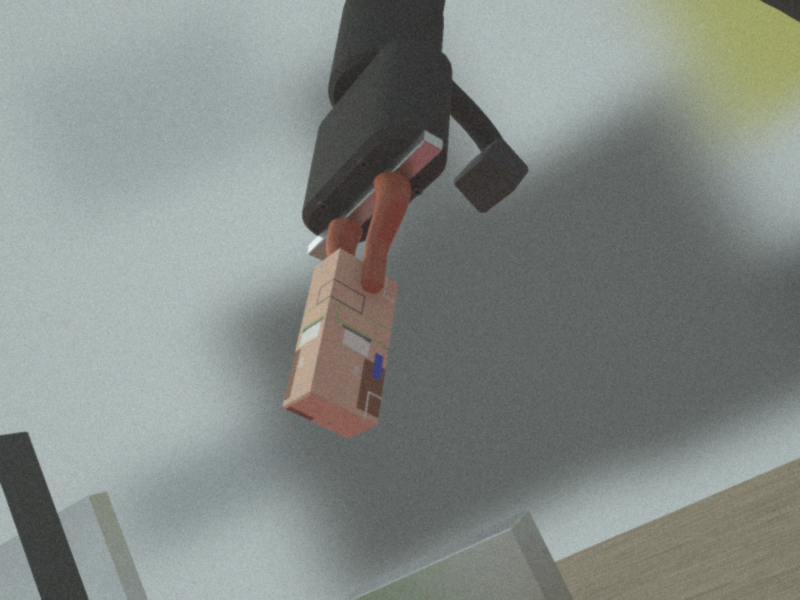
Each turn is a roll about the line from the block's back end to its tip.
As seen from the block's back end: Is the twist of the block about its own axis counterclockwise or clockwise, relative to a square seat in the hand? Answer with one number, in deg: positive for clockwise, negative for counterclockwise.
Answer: -6

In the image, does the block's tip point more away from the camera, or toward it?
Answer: Toward
